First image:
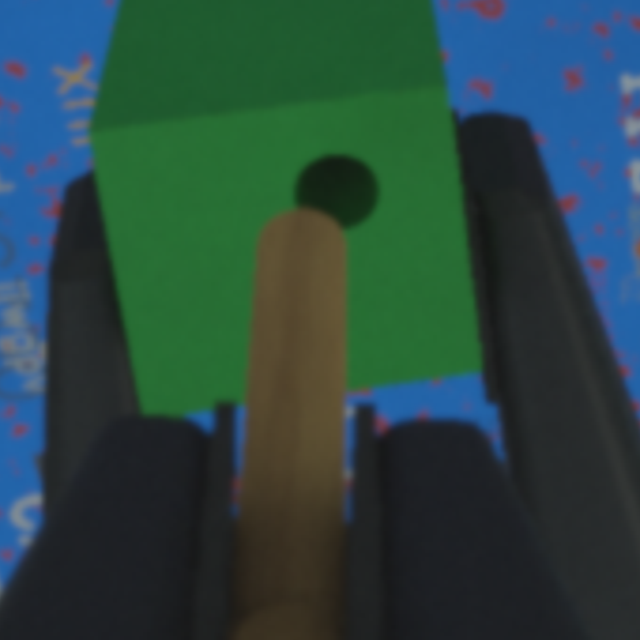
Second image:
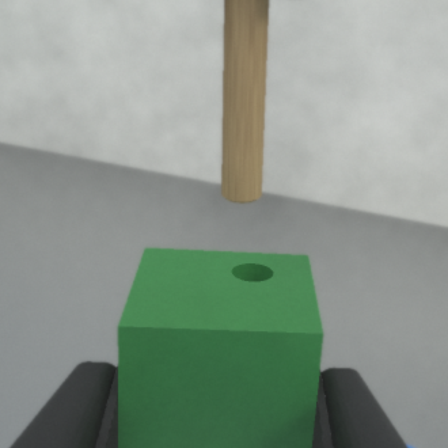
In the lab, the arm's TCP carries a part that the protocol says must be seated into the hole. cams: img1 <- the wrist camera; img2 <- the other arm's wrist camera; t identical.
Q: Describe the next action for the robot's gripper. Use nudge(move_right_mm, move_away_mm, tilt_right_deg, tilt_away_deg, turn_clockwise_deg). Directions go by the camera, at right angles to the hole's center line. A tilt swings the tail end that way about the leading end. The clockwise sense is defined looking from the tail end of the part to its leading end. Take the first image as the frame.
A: nudge(2.3, 1.6, 1, -4, 0)
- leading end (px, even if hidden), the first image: (301, 243)
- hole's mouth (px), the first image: (336, 192)
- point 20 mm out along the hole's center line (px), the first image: (342, 348)
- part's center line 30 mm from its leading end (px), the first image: (289, 574)
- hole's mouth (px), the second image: (252, 272)
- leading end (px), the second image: (241, 196)
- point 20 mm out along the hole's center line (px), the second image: (261, 130)
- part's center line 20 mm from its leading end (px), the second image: (245, 47)
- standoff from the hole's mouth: 10.2 mm
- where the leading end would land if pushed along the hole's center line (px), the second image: (237, 265)
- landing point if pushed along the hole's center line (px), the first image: (301, 171)
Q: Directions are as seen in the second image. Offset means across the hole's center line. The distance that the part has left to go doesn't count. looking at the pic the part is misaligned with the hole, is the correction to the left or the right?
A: to the right
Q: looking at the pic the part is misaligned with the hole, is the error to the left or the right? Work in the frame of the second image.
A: to the left
